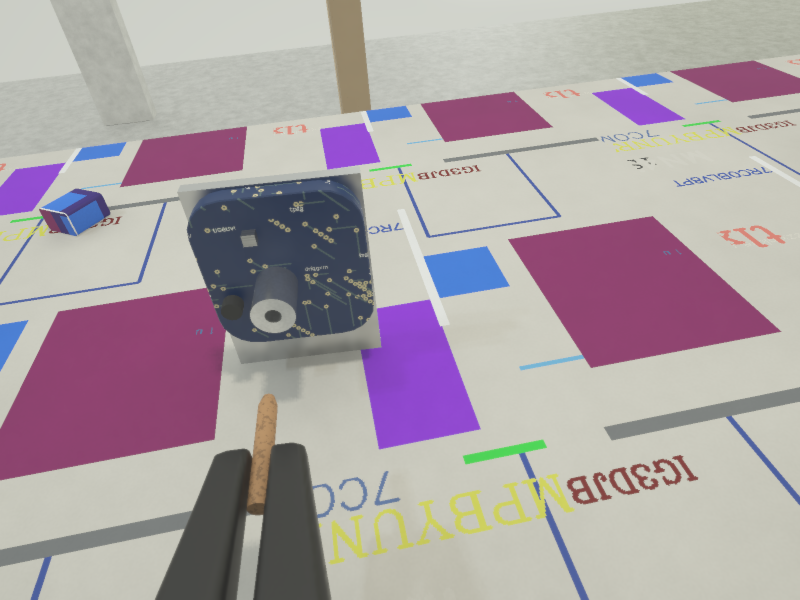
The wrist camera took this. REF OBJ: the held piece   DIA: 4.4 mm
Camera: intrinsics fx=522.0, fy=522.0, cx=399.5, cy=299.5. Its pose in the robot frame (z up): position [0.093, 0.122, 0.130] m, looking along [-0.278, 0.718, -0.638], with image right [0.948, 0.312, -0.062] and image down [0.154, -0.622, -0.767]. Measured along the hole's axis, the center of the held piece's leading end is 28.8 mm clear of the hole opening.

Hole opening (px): x=273, y=316
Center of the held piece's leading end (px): x=268, y=397
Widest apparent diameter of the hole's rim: 17 px
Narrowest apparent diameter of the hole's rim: 13 px
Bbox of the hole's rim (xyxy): [264, 310, 281, 322]
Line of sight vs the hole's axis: 41°
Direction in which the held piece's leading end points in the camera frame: [-0.13, -0.61, 0.78]
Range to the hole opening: 14.7 cm
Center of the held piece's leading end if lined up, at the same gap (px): x=262, y=397
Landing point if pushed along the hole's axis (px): x=278, y=316
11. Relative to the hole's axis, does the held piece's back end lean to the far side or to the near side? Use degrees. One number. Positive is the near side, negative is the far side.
1
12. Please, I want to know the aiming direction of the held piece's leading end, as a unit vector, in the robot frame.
[-0.43, 0.90, -0.02]
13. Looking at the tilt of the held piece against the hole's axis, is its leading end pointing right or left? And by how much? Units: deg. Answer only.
1° left
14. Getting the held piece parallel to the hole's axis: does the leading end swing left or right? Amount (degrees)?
1° right
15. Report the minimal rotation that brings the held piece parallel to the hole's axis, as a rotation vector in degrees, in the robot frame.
[1, 0, -1]
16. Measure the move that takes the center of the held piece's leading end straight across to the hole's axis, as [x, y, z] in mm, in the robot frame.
[-1.2, -0.5, 0.2]
